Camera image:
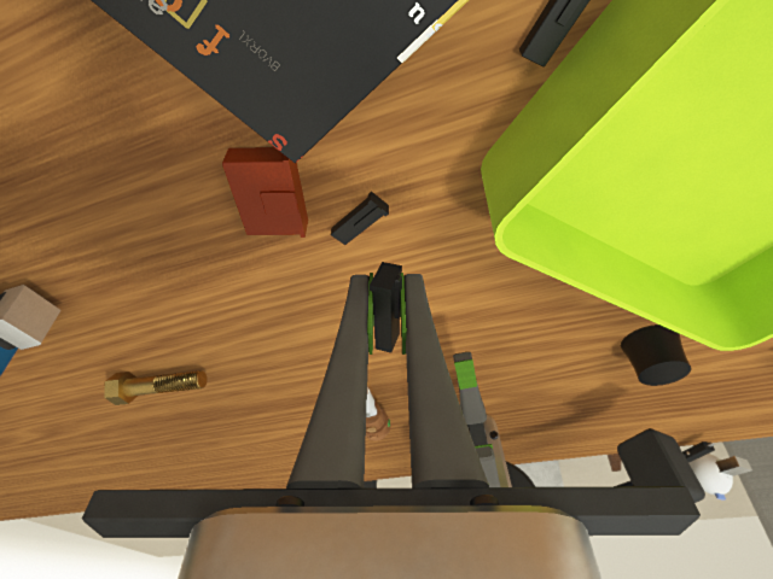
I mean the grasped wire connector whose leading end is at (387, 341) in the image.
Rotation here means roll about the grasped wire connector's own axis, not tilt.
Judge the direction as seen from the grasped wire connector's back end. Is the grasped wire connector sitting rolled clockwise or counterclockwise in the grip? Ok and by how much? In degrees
clockwise, 19 deg

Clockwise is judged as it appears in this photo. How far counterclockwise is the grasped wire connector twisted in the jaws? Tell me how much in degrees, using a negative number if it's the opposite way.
-19
